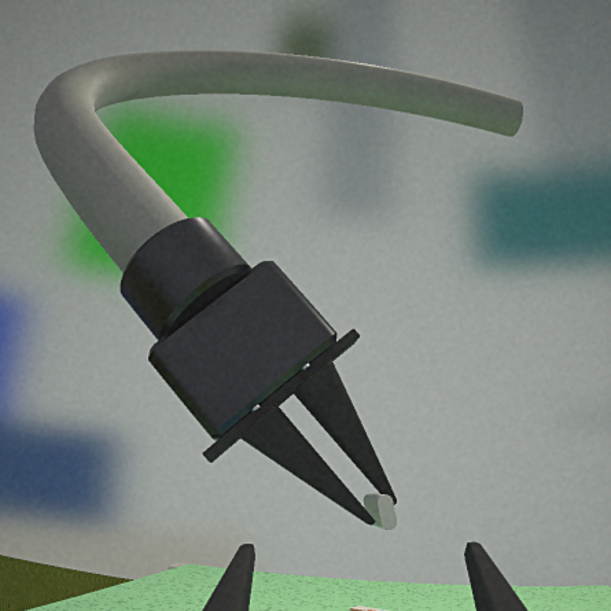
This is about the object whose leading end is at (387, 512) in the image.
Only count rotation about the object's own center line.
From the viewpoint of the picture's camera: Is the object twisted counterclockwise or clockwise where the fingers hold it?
clockwise
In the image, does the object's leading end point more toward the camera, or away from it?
toward
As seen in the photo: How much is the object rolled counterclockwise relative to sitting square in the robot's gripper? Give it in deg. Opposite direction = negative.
-29
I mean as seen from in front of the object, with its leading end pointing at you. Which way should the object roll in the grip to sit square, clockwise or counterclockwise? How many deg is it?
counterclockwise, 29°
